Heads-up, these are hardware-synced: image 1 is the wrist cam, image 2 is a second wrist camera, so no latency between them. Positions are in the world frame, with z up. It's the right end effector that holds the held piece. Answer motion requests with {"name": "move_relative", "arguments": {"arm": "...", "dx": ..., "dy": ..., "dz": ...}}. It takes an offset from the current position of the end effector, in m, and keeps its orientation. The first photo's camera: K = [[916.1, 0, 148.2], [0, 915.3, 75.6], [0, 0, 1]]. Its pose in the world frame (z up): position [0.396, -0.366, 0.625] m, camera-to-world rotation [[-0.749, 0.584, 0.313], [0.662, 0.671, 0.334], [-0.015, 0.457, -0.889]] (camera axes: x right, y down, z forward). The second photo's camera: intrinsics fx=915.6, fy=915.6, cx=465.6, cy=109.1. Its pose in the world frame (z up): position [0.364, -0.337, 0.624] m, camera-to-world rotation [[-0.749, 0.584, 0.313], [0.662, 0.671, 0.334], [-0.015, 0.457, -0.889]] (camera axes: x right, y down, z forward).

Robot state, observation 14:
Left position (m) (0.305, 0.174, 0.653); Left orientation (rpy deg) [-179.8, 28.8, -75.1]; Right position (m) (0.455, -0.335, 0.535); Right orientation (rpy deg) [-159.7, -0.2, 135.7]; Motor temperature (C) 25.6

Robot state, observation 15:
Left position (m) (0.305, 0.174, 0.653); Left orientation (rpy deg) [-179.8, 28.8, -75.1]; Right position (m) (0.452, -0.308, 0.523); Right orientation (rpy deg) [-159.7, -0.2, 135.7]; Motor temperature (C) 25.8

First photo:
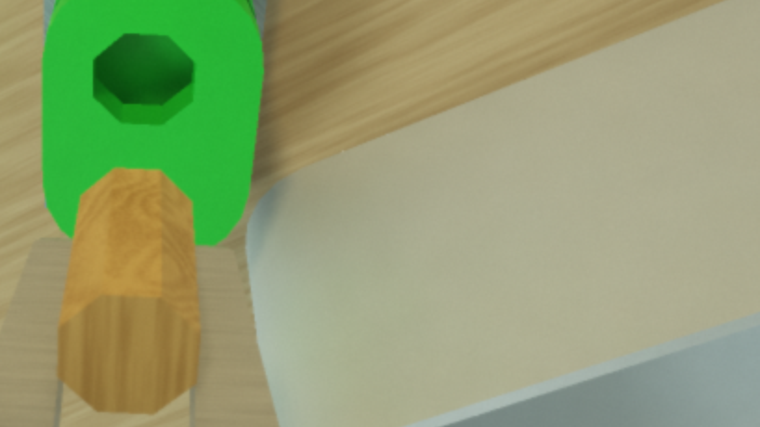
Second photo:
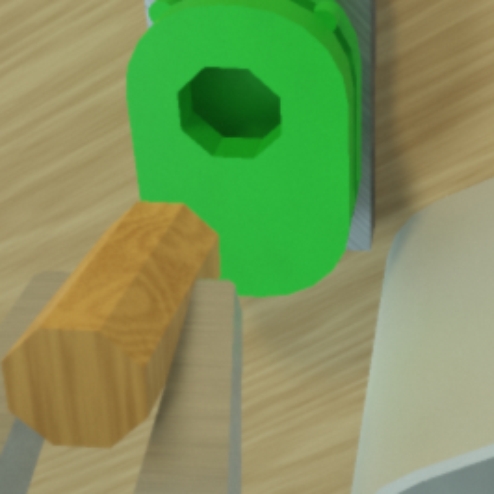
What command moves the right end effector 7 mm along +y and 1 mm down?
{"name": "move_relative", "arguments": {"arm": "right", "dx": 0.000, "dy": 0.007, "dz": -0.001}}

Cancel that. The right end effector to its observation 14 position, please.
{"name": "move_relative", "arguments": {"arm": "right", "dx": 0.003, "dy": -0.027, "dz": 0.012}}

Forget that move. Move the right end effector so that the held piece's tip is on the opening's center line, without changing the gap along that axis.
{"name": "move_relative", "arguments": {"arm": "right", "dx": -0.002, "dy": -0.002, "dz": 0.000}}
